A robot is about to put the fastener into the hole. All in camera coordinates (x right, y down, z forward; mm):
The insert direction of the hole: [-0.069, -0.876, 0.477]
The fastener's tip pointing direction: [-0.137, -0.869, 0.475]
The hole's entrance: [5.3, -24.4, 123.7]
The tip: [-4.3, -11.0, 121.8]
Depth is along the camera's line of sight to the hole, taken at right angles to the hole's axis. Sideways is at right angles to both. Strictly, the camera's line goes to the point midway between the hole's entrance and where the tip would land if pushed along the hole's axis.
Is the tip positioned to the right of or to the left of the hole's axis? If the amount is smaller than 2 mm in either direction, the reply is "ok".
Left
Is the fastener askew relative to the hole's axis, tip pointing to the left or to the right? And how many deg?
Left, 4°
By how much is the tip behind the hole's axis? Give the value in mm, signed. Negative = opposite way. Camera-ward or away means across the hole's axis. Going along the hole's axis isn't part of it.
4
